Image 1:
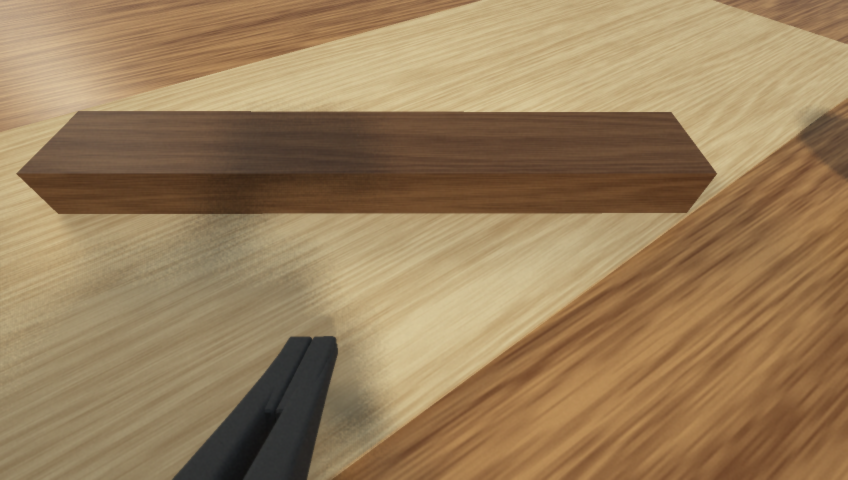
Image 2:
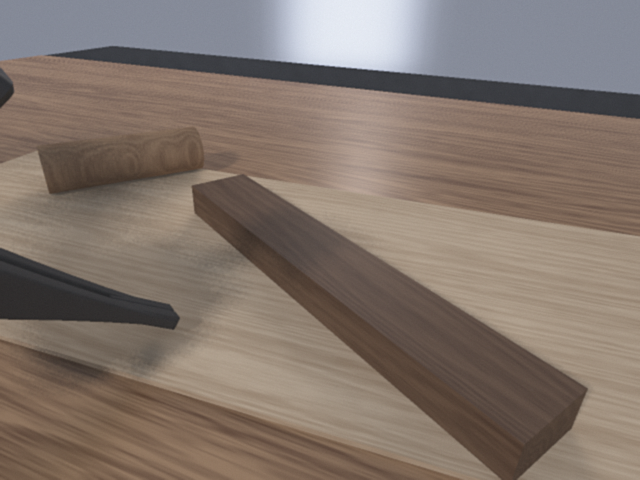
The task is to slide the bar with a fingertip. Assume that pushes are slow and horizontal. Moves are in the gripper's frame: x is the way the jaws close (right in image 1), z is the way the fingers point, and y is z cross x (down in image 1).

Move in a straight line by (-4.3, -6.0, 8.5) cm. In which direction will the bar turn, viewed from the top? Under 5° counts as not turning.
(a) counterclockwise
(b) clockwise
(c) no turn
b

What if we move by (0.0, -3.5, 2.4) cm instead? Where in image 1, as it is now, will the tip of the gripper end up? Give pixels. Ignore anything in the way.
(323, 218)
